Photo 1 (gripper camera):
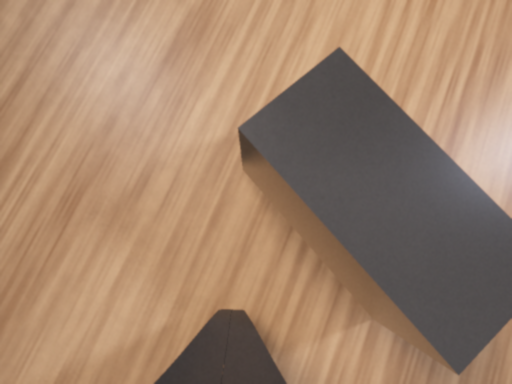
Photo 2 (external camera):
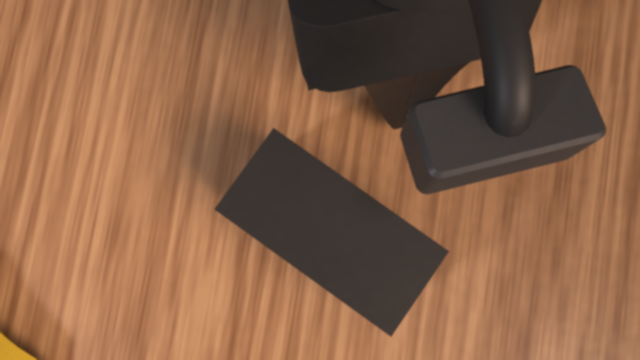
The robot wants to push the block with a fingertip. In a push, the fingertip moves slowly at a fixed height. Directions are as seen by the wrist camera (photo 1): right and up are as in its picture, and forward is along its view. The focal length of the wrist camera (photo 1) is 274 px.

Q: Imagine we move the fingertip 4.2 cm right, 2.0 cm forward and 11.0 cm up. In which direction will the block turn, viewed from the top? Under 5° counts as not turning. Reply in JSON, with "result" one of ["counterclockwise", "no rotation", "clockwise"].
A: {"result": "clockwise"}

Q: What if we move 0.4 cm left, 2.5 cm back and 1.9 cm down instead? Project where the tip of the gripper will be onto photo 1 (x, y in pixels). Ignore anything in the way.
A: [218, 375]
